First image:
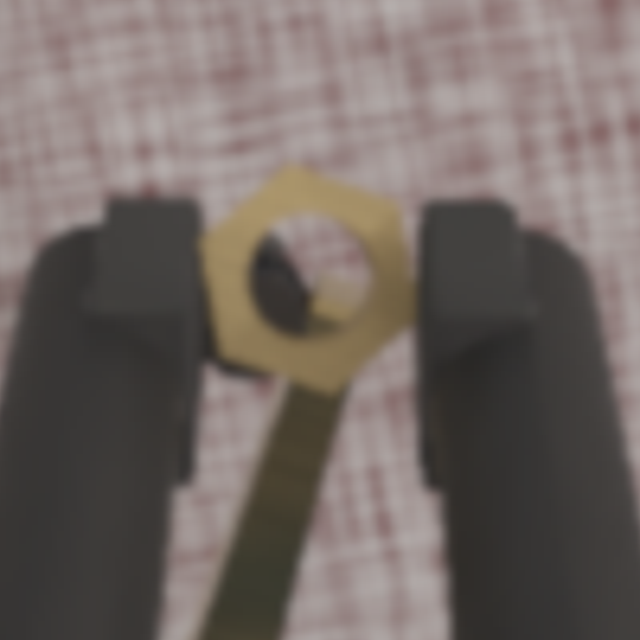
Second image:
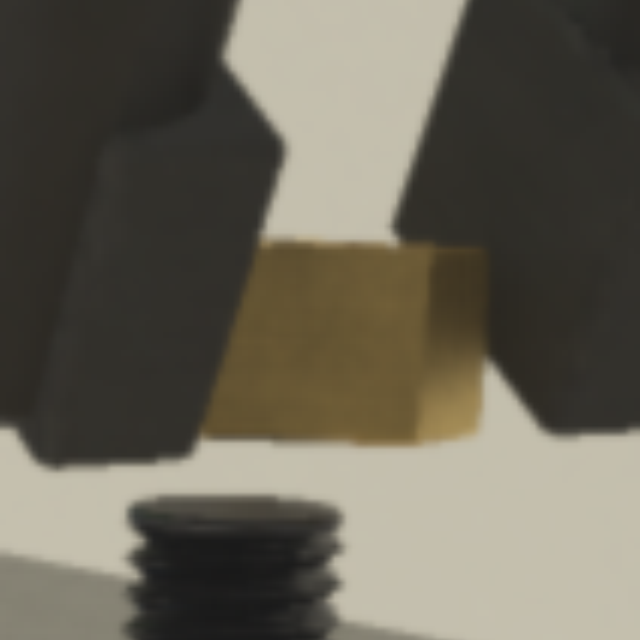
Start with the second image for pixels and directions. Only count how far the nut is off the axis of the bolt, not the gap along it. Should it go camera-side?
Yes.
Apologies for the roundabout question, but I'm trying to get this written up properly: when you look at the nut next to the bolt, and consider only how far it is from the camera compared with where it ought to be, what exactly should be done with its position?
Move it closer to the camera
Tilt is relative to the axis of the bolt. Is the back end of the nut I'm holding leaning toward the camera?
No.
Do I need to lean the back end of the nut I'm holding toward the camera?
Yes.
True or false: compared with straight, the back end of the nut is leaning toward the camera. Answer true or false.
false
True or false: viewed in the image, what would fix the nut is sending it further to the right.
False
